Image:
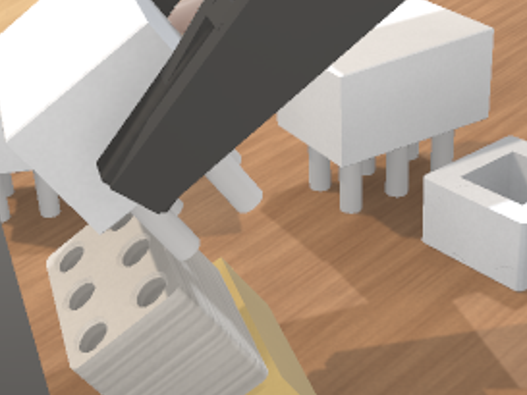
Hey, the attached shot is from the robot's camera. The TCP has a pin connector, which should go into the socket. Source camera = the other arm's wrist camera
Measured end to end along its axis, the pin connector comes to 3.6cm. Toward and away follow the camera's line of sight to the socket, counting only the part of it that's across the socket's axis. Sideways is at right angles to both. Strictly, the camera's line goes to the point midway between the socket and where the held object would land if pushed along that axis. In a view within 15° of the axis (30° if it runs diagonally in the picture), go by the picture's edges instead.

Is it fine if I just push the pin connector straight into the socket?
No. Move the pin connector 21 mm toward the bottom of the picture and 4 mm away from the viewer. Then push it straight in.
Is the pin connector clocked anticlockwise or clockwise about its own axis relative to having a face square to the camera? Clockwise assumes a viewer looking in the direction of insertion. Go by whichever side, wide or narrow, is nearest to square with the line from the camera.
Clockwise
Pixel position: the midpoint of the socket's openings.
(106, 272)
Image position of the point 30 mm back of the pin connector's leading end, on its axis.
(82, 61)
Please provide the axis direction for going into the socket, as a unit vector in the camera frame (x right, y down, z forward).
[0.65, 0.61, 0.46]
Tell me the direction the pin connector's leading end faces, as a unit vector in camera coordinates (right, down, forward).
[0.64, 0.62, 0.45]
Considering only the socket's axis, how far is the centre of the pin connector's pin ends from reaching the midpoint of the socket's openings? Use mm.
1 mm
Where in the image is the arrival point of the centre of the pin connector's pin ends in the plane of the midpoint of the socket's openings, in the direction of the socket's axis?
(204, 193)
